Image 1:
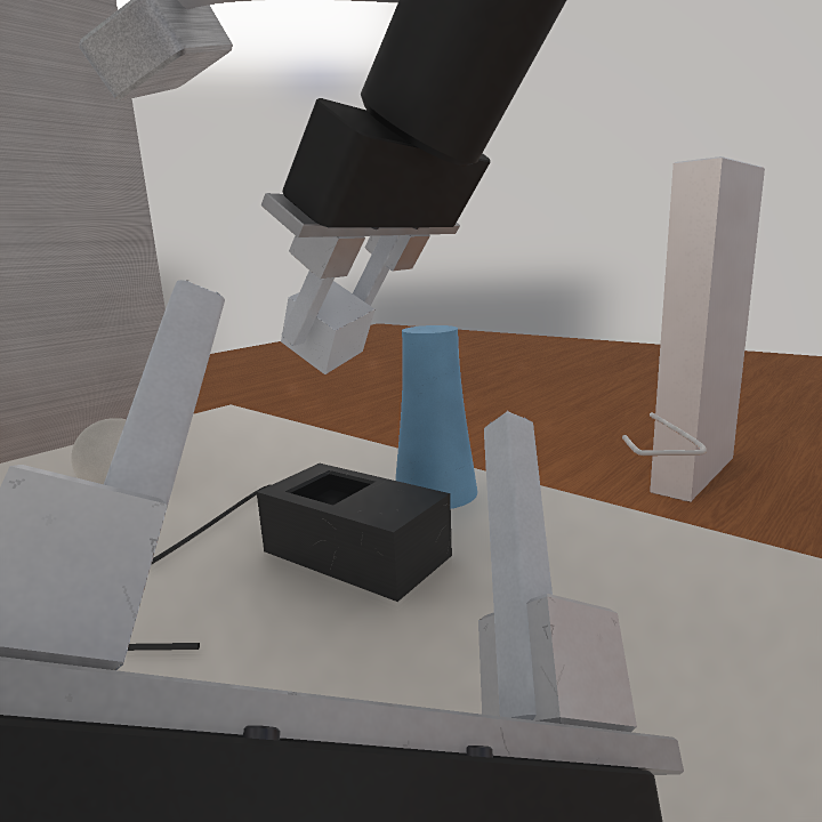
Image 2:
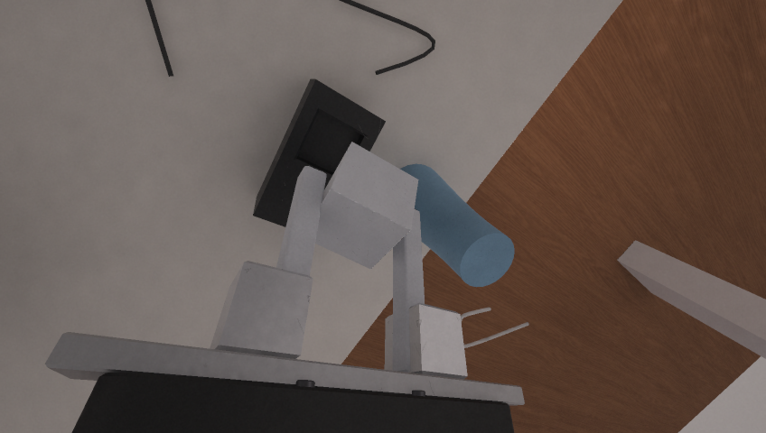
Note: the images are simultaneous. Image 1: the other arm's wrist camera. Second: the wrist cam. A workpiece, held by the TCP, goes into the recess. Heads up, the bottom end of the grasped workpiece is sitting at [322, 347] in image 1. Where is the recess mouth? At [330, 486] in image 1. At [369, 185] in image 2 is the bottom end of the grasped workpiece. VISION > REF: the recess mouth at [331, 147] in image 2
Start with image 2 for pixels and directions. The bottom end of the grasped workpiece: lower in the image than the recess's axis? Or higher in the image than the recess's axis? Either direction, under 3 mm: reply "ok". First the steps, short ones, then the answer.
Leading end at [369, 185], recess at [331, 147]
Gap along the axis ≈ 80.8 mm
Pushed straight in, it lands at [338, 148]
Its miss has a component of 1.6 px toward the bottom of the picture
Scale that way ≈ 1.48 px/mm
Offset = 1.6 / 1.48 = 1.1 mm
So: ok

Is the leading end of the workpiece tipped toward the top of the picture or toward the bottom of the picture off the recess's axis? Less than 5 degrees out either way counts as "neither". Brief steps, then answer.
Leading end at [369, 185]
20 mm back along its center line: [359, 216]
If it were straight, that would be at [381, 200]
The difference has a component of 16.2 px toward the bottom of the picture
At about 2.31 px/mm, that's 16.2 / 2.31 = 7.0 mm
Its rear end leans asin(7.0 / 20) = 20° that way, so its leading end points toward the top of the picture
So: up

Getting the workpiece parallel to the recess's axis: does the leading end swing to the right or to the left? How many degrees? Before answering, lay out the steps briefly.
Leading end at [369, 185]
20 mm back along its center line: [359, 216]
If it were straight, that would be at [381, 200]
The difference has a component of 21.2 px to the left
At about 2.44 px/mm, that's 21.2 / 2.44 = 8.7 mm
Its rear end leans asin(8.7 / 20) = 26° that way, so its leading end points to the right
So: 26 degrees left

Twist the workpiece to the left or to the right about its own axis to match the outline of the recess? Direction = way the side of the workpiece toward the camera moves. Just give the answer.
right

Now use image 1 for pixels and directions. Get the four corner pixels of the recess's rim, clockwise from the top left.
[288, 491], [329, 471], [372, 481], [332, 503]

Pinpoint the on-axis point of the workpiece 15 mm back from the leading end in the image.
[327, 325]

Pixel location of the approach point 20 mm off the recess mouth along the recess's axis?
[328, 454]

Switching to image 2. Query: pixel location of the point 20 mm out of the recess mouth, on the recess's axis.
[336, 154]

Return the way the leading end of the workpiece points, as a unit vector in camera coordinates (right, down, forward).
[0.17, -0.70, 0.69]

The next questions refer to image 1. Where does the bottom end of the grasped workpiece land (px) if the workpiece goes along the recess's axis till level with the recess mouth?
[334, 483]

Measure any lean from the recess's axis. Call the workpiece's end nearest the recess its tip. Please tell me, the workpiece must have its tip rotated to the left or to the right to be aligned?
To the right.
